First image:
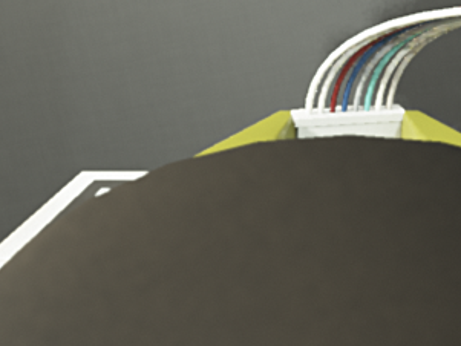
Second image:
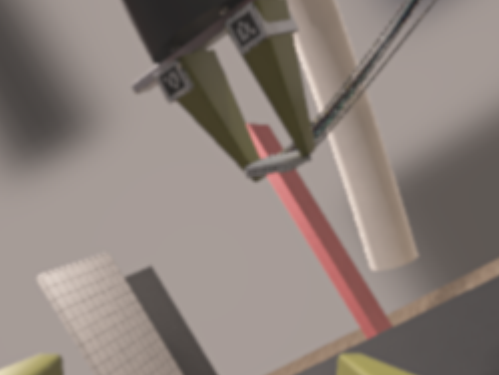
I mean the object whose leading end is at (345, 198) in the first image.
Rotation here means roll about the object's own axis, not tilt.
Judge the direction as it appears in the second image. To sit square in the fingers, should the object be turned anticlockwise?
yes
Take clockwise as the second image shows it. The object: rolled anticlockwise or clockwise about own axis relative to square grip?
clockwise
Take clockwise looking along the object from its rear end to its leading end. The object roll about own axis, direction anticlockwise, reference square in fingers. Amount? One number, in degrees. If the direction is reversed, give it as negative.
16
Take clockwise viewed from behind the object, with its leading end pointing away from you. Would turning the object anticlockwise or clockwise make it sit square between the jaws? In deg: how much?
clockwise, 16°
